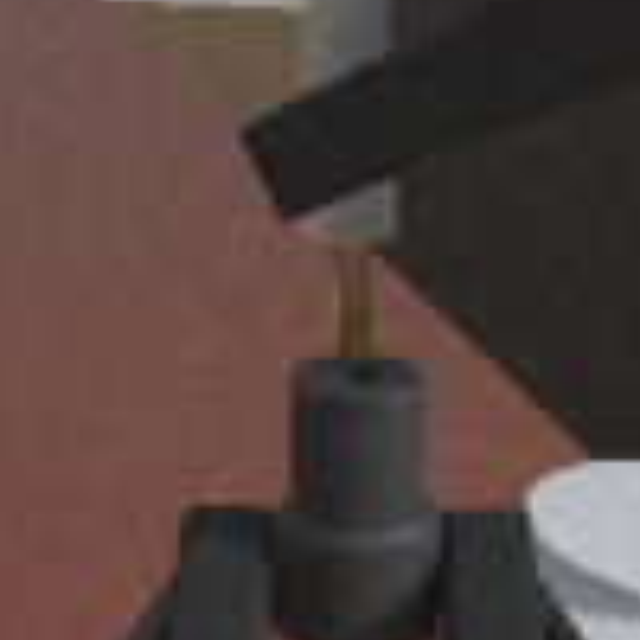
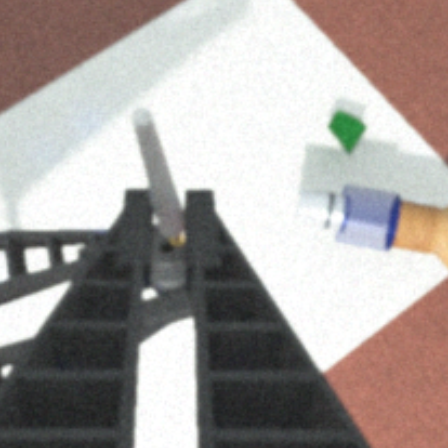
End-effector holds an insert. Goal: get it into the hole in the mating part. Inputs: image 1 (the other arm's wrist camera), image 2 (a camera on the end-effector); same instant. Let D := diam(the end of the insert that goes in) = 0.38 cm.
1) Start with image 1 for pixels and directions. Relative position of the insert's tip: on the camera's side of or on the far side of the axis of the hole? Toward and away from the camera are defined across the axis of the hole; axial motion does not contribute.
Far side
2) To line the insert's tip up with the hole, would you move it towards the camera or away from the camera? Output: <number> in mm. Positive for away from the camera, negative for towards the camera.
-3.3
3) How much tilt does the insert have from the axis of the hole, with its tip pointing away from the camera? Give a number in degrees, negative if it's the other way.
4
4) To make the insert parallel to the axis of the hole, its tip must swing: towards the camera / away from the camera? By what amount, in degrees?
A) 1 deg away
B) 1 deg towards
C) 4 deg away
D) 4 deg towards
D
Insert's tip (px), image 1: (348, 350)
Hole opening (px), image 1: (358, 374)
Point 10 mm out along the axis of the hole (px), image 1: (358, 257)
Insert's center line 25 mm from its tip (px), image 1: (347, 55)
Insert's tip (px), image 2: (177, 239)
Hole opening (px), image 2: (167, 246)
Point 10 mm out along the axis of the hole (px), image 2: (164, 231)
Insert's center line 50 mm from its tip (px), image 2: (150, 146)
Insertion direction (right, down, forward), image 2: [0.04, 0.47, 0.88]
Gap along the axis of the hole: 1.0 mm
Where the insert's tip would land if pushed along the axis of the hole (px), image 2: (177, 241)
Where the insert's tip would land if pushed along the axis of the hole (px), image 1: (348, 360)
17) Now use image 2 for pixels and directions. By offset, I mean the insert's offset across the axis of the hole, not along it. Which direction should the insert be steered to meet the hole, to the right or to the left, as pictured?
It should be steered to the left.
